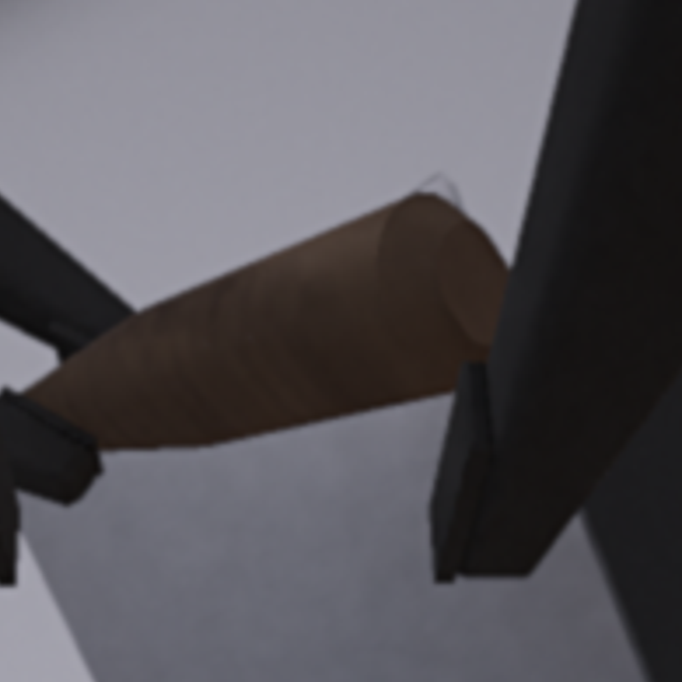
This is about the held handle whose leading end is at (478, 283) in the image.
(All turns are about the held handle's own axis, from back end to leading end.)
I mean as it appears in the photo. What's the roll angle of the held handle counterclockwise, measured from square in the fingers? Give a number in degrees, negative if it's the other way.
4

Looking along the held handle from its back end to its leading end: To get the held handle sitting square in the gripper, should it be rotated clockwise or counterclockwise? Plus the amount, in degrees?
4° counterclockwise

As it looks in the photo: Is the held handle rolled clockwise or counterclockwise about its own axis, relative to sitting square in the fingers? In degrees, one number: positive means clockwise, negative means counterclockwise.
-4

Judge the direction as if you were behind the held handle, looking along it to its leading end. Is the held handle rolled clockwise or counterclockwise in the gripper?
Clockwise

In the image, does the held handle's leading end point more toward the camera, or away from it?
Toward
